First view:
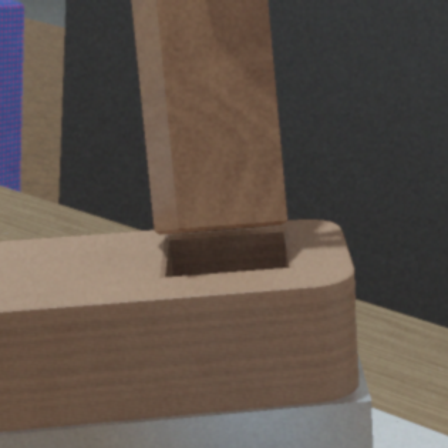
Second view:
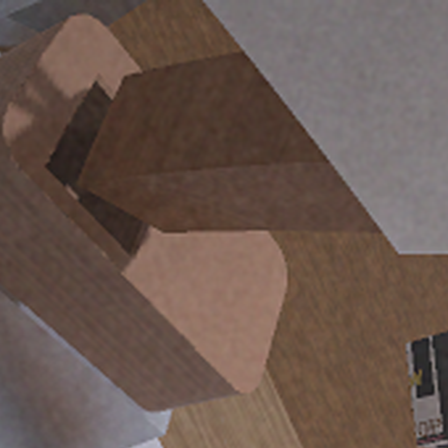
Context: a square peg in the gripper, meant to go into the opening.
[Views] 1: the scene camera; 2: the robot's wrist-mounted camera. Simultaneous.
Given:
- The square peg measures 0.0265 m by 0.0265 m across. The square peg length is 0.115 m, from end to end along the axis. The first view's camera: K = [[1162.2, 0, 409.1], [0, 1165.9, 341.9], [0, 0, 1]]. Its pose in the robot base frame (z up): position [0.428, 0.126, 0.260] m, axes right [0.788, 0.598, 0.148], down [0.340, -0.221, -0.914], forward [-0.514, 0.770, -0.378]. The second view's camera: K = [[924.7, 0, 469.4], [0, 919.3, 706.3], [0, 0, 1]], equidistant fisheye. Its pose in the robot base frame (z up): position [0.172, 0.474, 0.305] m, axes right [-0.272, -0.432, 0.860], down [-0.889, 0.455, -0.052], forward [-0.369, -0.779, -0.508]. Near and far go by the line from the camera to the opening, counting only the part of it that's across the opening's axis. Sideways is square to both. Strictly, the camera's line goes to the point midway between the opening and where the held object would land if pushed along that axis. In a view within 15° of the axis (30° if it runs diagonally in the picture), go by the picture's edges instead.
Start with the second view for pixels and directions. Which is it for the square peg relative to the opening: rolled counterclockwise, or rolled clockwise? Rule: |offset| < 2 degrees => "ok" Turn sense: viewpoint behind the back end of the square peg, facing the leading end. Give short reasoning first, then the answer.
Across its leading end, its midline runs from [120, 205] to [161, 108]
Matched to the opening, that would run from [109, 197] to [171, 117]
So it's rolled about 16° counterclockwise
=> Counterclockwise
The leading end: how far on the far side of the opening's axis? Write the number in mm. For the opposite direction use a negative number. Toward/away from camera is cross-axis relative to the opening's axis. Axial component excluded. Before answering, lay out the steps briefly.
The second view: leading end at [141, 155], opening at [114, 164]
The first view: leading end at [219, 230], opening at [226, 250]
Let g be the gap along the axis, d the offset away from the second view's camera, and s the offset downward in the second view
s ≈ 0.4 mm
In the second view it looks 5.8 mm out along the axis: 0.8 g + 0.6 d = 5.8
In the first view it looks 5.2 mm out along the axis: 0.95 g - 0.28 d + 0.17 s = 5.2
Solving: g = 5.9 mm, d = 1.8 mm
=> 1.8
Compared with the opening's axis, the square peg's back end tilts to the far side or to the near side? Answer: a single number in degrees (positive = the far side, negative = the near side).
-16
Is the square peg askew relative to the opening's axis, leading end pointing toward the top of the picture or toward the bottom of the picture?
Up
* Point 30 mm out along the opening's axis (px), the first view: [215, 132]
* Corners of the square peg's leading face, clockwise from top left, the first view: [159, 235], [181, 232], [282, 224], [253, 228]
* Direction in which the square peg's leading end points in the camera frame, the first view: [0.08, 0.99, 0.10]
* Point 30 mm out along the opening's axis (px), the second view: [229, 121]
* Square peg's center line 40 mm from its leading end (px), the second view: [279, 141]
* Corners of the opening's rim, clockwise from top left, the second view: [98, 78], [171, 165], [133, 254], [48, 165]
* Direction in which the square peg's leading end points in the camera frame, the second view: [-0.85, -0.30, 0.42]
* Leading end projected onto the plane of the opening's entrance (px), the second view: [120, 164]
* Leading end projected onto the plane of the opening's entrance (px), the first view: [222, 253]
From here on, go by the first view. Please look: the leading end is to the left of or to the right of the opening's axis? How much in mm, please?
Left, 1.2 mm
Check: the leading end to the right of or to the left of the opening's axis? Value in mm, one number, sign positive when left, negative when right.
1.2
